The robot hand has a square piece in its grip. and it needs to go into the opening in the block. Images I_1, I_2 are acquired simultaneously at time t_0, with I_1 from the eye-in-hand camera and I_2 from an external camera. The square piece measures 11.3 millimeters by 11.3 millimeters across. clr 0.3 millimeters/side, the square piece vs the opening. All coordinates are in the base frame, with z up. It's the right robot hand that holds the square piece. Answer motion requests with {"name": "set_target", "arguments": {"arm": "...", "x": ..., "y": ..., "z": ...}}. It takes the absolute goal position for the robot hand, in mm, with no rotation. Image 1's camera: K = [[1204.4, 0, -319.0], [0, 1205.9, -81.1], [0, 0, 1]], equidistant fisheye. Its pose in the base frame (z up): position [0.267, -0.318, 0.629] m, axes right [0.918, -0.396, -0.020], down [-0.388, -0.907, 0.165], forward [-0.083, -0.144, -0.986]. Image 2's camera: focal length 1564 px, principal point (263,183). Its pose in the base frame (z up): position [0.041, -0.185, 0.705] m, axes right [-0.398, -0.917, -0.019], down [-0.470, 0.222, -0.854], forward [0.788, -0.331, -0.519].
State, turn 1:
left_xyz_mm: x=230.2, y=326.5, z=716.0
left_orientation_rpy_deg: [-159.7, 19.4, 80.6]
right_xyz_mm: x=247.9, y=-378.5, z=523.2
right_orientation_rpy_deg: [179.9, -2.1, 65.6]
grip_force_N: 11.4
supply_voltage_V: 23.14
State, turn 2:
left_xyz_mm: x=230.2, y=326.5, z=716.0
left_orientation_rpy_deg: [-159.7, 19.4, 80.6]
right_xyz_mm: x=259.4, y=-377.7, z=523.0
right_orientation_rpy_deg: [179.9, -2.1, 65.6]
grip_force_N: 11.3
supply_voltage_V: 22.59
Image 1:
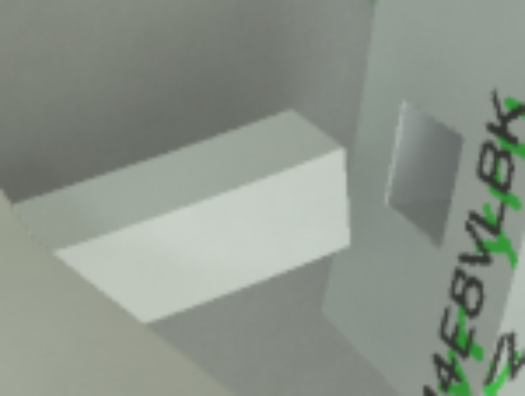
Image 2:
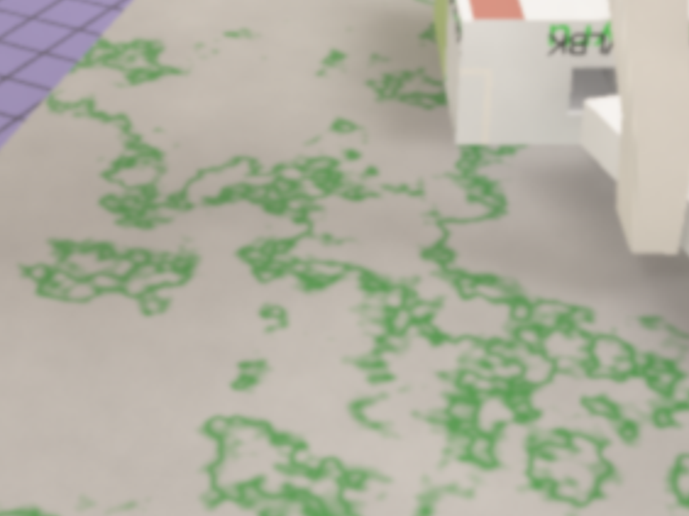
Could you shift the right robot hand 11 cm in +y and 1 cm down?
{"name": "set_target", "arguments": {"arm": "right", "x": 259.4, "y": -267.7, "z": 513.0}}
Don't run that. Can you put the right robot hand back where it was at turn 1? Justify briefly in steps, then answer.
Now at x=259.4, y=-377.7, z=523.0
Move by x=-11.5, y=-0.8, z=0.2
x: 259.4 - 11.5 = 247.9
y: -377.7 - 0.8 = -378.5
z: 523.0 + 0.2 = 523.2
Final answer: {"name": "set_target", "arguments": {"arm": "right", "x": 247.9, "y": -378.5, "z": 523.2}}
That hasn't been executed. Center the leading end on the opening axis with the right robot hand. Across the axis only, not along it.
{"name": "set_target", "arguments": {"arm": "right", "x": 259.4, "y": -377.7, "z": 523.9}}
